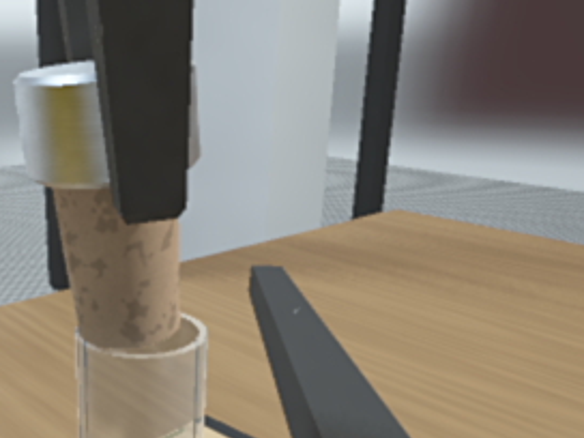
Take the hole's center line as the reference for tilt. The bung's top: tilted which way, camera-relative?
Toward the camera.

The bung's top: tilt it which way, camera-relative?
Away from the camera.

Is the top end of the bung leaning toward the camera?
Yes

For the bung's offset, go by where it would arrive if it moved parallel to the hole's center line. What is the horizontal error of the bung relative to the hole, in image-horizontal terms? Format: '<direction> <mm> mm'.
left 2.1 mm

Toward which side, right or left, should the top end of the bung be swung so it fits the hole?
right

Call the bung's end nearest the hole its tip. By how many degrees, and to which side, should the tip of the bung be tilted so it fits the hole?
5° to the left

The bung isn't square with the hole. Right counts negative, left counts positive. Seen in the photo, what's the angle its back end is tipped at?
5°
